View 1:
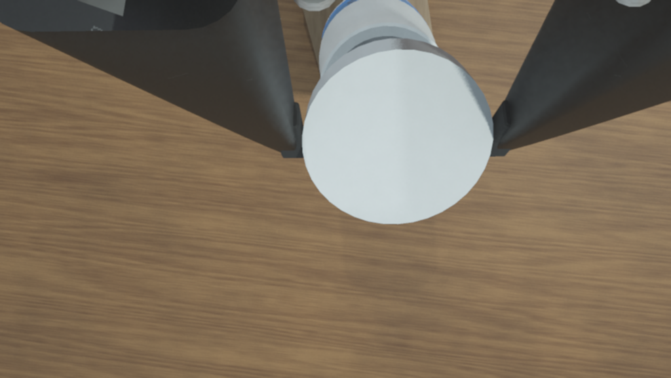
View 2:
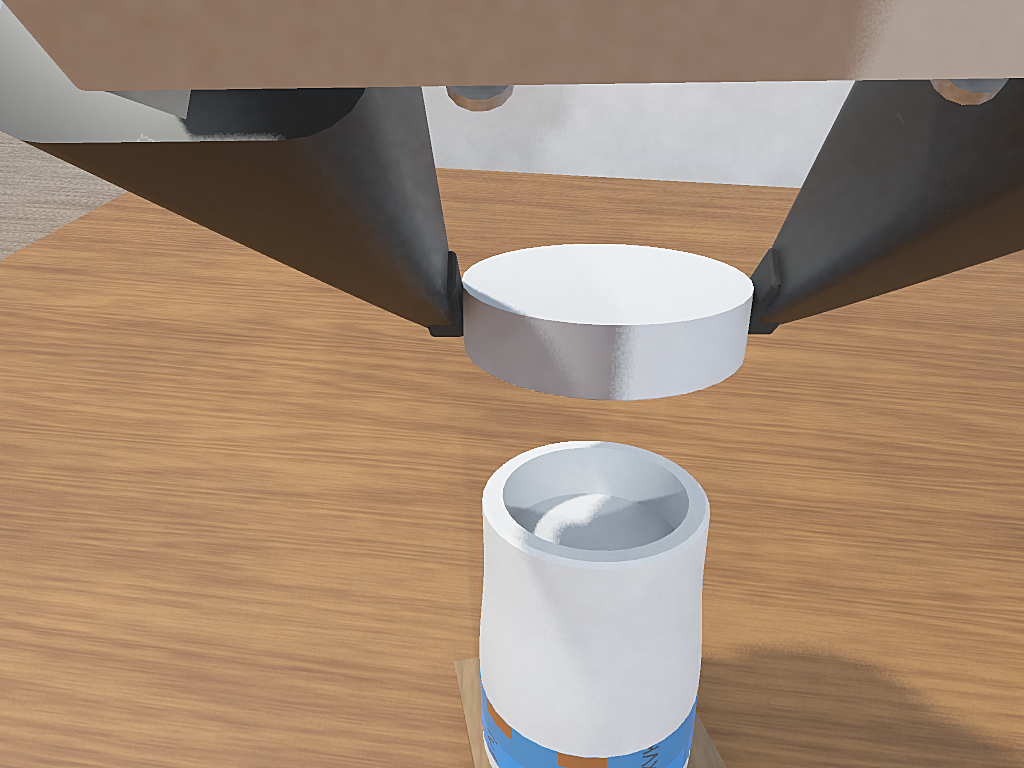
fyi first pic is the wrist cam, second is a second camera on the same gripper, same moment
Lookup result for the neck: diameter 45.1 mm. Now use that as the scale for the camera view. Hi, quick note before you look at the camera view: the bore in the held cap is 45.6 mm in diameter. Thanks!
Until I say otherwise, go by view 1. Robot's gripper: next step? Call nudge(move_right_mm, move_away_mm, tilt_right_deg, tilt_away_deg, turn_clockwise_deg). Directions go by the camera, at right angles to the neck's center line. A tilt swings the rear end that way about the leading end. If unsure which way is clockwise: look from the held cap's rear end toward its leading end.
nudge(0.2, 0.0, 0, 0, 0)
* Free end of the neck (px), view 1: (384, 91)
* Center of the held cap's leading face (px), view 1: (392, 127)
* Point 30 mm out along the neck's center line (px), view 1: (392, 124)
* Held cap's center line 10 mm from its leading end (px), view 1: (396, 142)
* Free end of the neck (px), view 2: (594, 493)
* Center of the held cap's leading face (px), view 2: (601, 342)
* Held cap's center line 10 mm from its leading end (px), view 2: (604, 289)
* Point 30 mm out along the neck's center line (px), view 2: (600, 354)
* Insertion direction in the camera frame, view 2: [0.01, 0.91, 0.41]
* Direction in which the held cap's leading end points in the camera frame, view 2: [0.01, 0.91, 0.41]
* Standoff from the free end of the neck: 0.0324 m
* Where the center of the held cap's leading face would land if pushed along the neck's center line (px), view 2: (595, 493)
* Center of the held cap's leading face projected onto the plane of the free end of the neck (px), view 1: (384, 91)
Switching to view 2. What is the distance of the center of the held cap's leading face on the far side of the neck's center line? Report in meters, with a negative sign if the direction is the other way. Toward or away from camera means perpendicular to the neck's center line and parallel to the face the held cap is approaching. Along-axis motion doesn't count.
0.0000
